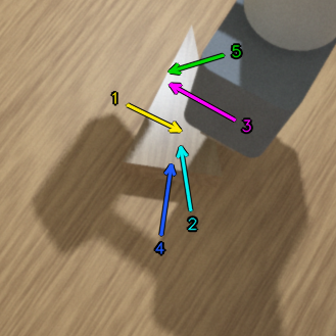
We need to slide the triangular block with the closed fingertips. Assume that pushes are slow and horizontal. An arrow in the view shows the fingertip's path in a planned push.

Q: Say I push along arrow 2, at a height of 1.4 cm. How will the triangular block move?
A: It slides along with almost no turn.
